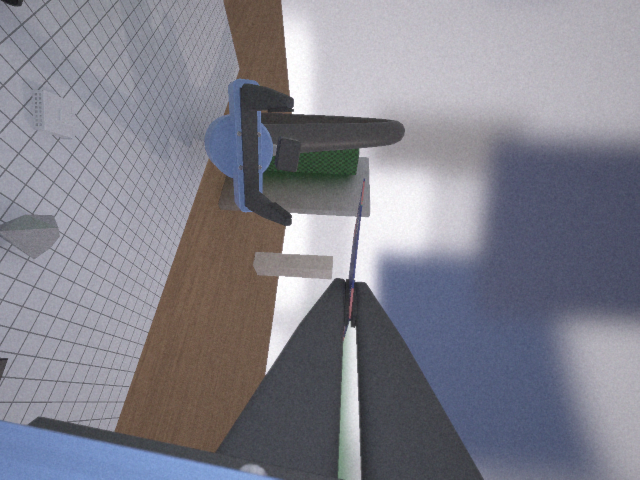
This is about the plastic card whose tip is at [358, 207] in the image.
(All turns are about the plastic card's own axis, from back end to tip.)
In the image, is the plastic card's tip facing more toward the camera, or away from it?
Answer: Away
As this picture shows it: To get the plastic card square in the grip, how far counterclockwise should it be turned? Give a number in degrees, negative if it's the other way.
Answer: -1
